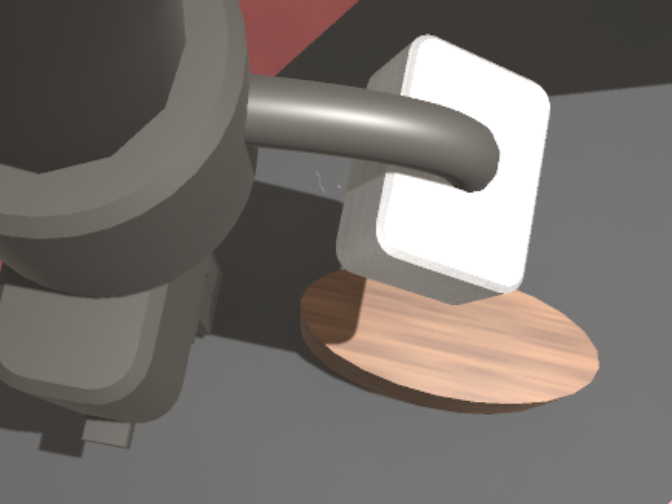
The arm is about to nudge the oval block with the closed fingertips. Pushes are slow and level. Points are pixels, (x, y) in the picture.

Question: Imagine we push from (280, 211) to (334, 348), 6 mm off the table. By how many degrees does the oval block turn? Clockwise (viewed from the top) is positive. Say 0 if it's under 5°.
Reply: -31

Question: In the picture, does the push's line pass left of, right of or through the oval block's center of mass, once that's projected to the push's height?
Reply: Left of it

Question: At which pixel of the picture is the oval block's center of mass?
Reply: (440, 342)

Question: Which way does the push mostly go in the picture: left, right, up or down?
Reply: down
